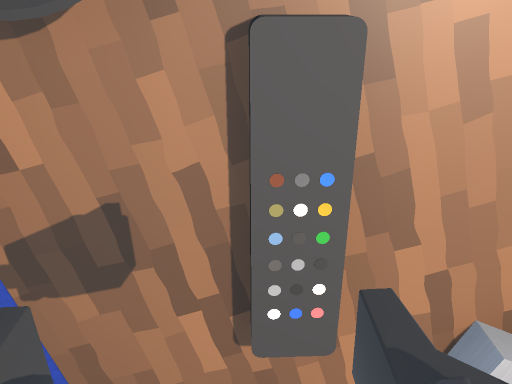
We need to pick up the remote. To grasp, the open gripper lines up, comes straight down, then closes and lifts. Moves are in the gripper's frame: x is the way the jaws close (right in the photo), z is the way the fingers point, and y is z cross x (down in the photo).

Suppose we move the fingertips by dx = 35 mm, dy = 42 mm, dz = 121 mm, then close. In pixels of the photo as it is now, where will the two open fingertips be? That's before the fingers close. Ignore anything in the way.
(234, 227) and (358, 221)

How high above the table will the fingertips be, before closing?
21 mm

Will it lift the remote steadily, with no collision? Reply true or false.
false
